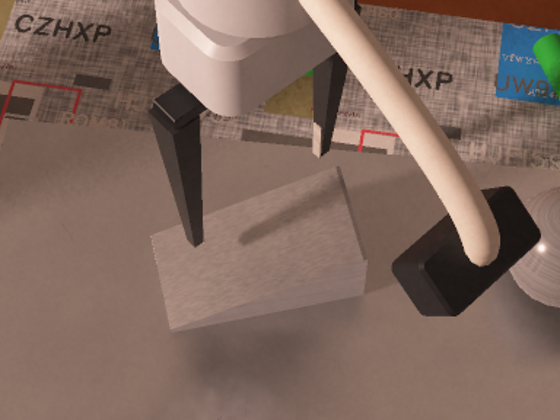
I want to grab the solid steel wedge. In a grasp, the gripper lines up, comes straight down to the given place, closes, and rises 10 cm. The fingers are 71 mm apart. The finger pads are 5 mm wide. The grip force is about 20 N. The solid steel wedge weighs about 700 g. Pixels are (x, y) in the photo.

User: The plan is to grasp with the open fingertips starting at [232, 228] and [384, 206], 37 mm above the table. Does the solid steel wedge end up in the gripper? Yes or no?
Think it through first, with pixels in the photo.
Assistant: Way in: clear.
Between the pads: nothing. They close 4 mm short of it.
Answer: No
